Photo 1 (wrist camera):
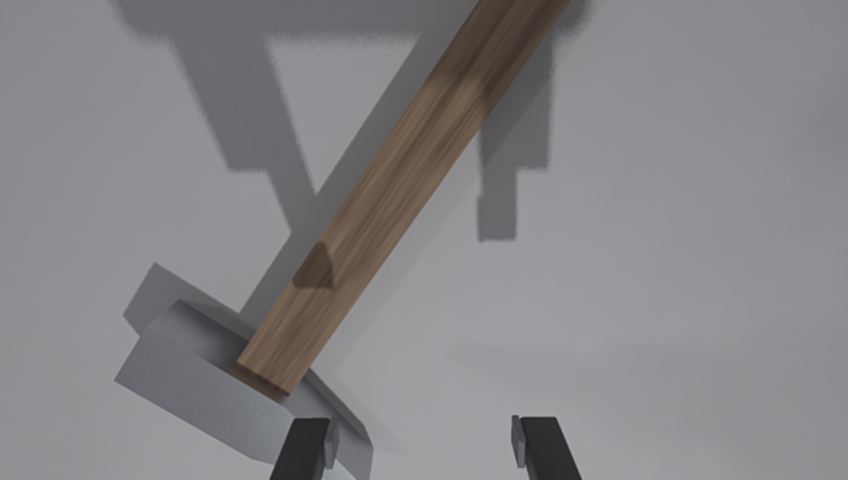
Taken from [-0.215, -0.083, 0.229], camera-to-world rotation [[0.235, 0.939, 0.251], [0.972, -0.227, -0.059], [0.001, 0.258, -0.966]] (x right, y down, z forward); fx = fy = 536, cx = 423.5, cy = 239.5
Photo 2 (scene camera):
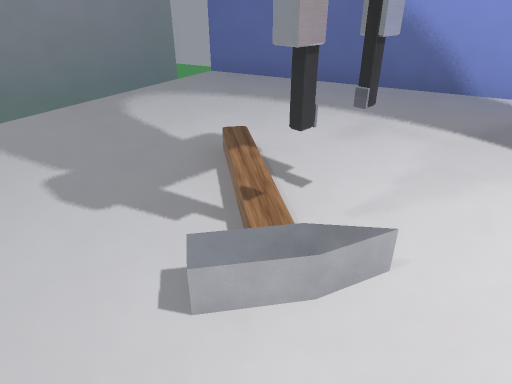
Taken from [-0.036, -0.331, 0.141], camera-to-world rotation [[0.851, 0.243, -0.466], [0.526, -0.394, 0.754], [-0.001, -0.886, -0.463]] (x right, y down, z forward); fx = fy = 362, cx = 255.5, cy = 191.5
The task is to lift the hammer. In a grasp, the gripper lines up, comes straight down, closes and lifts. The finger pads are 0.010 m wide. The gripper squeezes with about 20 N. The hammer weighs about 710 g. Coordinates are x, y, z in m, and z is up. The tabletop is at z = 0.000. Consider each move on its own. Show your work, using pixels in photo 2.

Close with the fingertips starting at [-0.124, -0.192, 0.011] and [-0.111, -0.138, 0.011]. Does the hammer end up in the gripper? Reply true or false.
Open fingertips: [252, 260] and [312, 222]
Their height above the table: 0.011 m
Way in: a finger hits the hammer at [238, 246].
Answer: false

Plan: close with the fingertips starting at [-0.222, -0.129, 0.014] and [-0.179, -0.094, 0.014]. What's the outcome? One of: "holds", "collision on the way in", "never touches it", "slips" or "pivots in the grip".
Open fingertips: [192, 176] and [259, 172]
Their height above the table: 0.014 m
Way in: a finger hits the hammer at [266, 165].
Answer: collision on the way in
